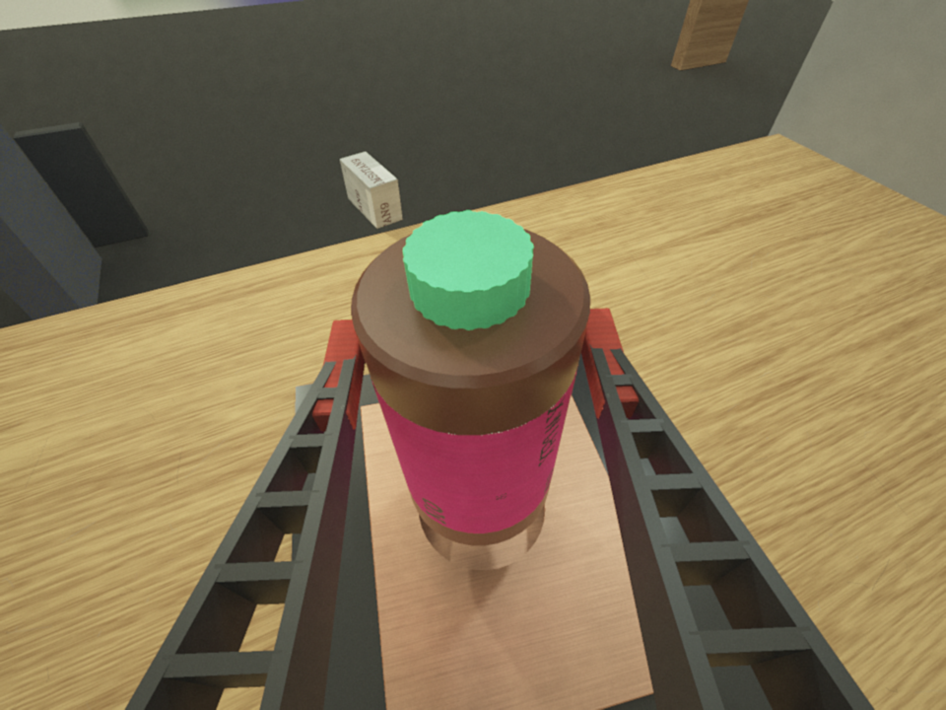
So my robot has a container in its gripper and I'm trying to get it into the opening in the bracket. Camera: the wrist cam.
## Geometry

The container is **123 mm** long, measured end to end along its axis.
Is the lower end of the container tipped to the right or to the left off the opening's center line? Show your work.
Lower end at x=479, y=475
50 mm back along its center line: x=476, y=414
If it were straight, that would be at x=481, y=412
The difference has a component of 5.1 px to the left
At about 2.78 px/mm, that's 5.1 / 2.78 = 1.8 mm
Its tail end leans asin(1.8 / 50) = 2° that way, so its lower end points to the right
Answer: Right

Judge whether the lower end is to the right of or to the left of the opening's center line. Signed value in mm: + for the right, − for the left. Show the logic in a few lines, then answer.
Lower end at x=479, y=475, opening at x=481, y=502
Gap along the axis ≈ 33.7 mm
Pushed straight in, it lands at x=478, y=505
Its miss has a component of 3.6 px to the left
Scale that way ≈ 2.0 px/mm
Offset = 3.6 / 2.0 = 1.8 mm
Answer: -1.8

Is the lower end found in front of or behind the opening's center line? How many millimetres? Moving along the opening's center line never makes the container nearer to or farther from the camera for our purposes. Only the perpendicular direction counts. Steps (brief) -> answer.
Lower end at x=479, y=475, opening at x=481, y=502
Gap along the axis ≈ 33.7 mm
Pushed straight in, it lands at x=478, y=505
Its miss has a component of 3.3 px toward the viewer
Scale that way ≈ 1.94 px/mm
Offset = 3.3 / 1.94 = 1.7 mm
Answer: In front, 1.7 mm

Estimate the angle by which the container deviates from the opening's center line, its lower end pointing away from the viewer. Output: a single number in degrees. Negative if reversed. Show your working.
If it were straight, the container would be seen about 26° from end-on
It's seen about 25° from end-on
Its tail end leans 26 - 25 = 1° toward the viewer, so its lower end points away from the viewer
Answer: 1

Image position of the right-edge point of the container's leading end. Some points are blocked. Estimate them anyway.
x=544, y=477

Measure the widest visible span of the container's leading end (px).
130 px

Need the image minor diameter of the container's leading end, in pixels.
122 px

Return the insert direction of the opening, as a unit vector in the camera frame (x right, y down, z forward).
[-0.01, 0.65, 0.76]

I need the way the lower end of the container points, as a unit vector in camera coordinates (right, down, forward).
[0.03, 0.64, 0.77]

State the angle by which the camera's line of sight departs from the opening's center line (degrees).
23°
